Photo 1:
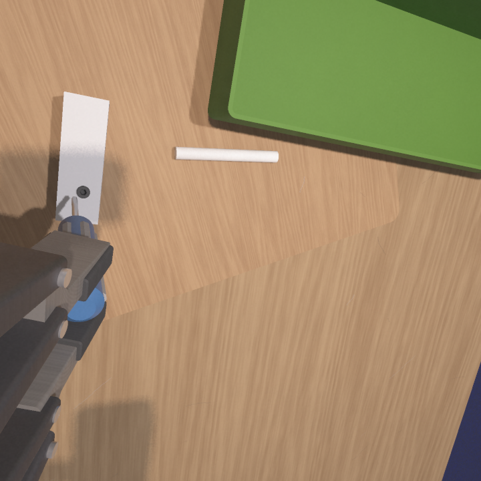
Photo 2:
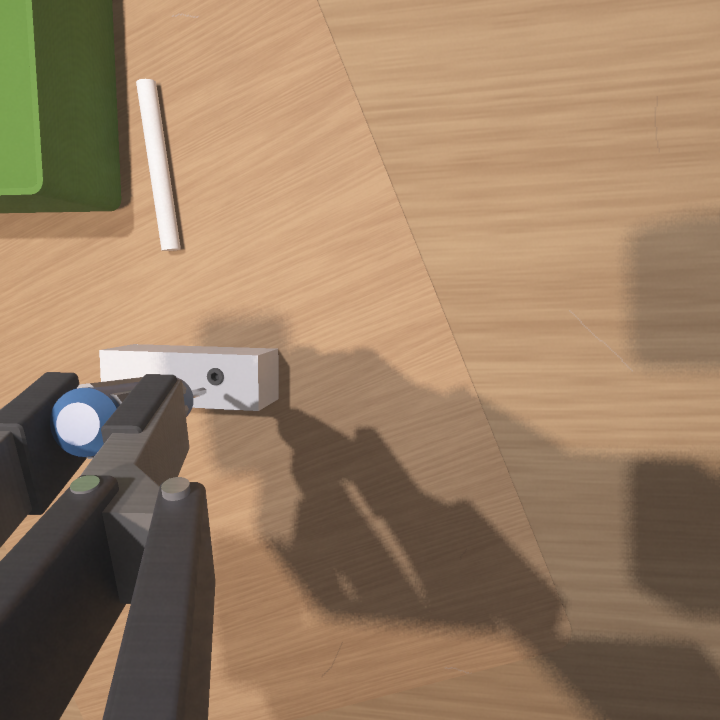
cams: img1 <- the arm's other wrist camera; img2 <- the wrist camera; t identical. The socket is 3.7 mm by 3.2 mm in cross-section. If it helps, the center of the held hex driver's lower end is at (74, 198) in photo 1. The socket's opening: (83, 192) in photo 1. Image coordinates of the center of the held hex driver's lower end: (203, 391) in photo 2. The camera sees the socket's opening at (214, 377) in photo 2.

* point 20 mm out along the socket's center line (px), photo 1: (80, 198)
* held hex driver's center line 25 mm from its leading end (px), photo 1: (75, 217)
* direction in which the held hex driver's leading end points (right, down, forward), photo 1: [-0.38, -0.46, 0.81]
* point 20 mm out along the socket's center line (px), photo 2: (191, 385)
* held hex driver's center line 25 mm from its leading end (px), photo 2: (183, 396)
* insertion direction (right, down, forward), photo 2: [0.18, -0.12, 0.98]
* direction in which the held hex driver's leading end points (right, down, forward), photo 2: [-0.01, -0.01, 1.00]
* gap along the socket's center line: 13.8 mm
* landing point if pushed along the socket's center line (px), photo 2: (218, 385)
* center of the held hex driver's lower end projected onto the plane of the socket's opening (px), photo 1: (76, 194)
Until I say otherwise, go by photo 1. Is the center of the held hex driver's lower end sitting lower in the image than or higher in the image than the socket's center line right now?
lower
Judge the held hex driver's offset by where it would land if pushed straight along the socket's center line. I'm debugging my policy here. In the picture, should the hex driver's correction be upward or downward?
Upward
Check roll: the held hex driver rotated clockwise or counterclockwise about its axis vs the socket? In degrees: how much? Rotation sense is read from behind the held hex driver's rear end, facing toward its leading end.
Hard to tell from this view: somewhere between 19 degrees clockwise and 15 degrees counterclockwise. I'd look again from closer, or from another side.
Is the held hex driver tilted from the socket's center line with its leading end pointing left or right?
left
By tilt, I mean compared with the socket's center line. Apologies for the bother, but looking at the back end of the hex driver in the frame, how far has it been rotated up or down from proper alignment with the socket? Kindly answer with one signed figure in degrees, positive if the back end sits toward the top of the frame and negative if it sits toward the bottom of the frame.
-12°
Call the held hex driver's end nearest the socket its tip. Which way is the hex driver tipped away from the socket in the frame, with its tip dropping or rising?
rising
